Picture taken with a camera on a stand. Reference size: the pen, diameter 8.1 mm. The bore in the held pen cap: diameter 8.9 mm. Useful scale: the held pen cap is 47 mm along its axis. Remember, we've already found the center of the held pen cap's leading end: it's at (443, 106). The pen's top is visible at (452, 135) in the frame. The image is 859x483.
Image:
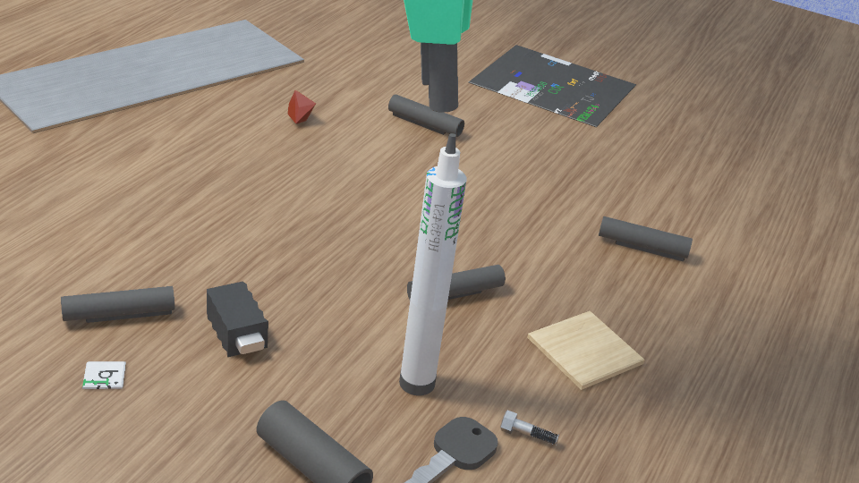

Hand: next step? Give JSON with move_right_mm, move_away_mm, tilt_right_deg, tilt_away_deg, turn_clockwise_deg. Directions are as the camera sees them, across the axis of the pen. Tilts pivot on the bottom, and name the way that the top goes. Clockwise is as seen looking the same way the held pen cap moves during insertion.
{"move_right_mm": 4.6, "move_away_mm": -10.5, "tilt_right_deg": 8, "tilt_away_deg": -5, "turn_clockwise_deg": 0}
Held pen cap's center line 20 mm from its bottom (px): (442, 55)
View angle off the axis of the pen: 61°
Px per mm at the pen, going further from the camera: 1.4
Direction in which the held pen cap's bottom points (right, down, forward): [0.03, 0.87, 0.50]
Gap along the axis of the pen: 5 mm
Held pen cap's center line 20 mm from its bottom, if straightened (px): (450, 57)
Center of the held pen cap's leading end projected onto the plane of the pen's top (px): (442, 119)
